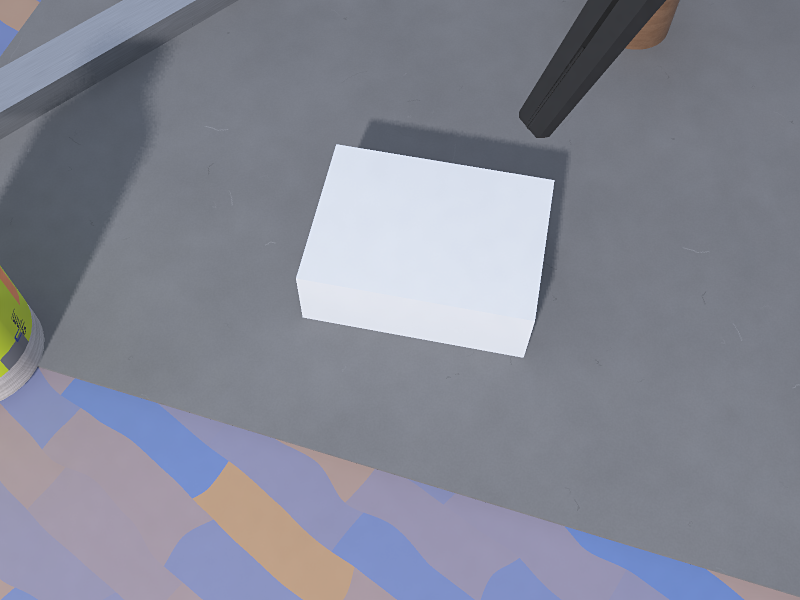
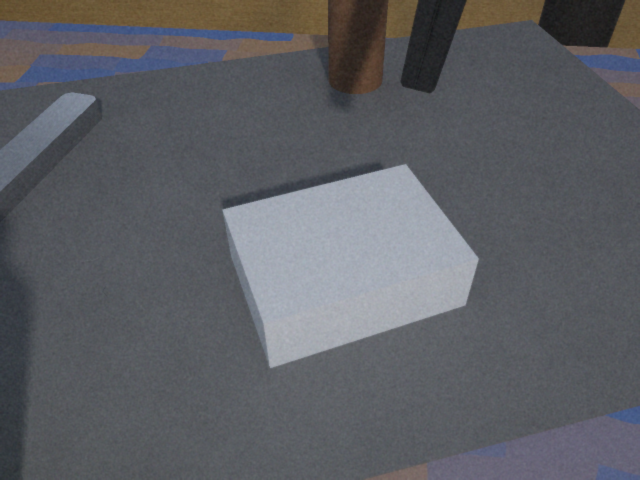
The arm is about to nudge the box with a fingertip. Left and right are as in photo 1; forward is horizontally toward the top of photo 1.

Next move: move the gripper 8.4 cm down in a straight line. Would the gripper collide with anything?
Yes.
